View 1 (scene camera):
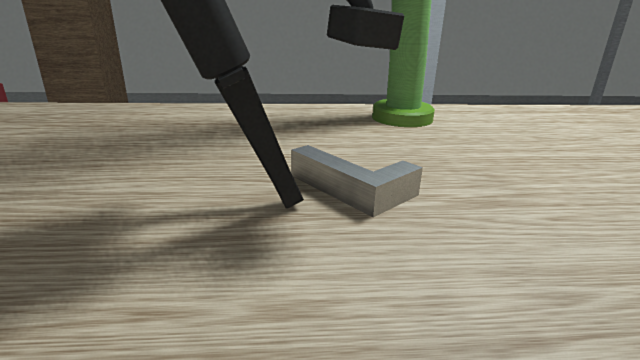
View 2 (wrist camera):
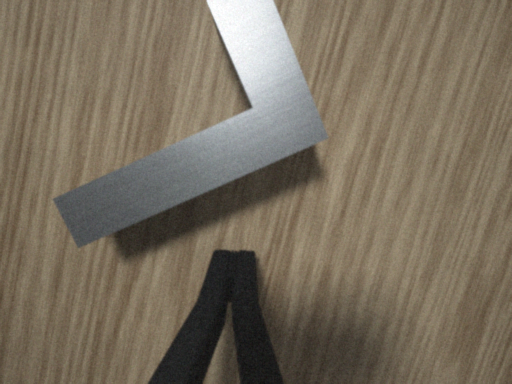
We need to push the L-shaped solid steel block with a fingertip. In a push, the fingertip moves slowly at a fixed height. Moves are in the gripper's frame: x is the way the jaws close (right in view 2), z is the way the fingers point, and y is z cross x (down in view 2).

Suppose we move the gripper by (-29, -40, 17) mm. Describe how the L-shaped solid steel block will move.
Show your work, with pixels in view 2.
The push goes from (234, 263) to (175, 171).
In view 2, it goes mostly up.
The center of mass is at (212, 138).
The push's line passes left of the center of mass.
Pushing up, left of the center of mass, turns it clockwise.
Answer: It slides, and turns clockwise by about 20° (seen from above).

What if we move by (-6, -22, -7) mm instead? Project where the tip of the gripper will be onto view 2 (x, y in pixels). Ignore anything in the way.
(218, 235)

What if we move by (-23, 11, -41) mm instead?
(163, 364)

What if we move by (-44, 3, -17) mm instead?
(129, 294)

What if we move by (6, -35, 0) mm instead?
(248, 202)
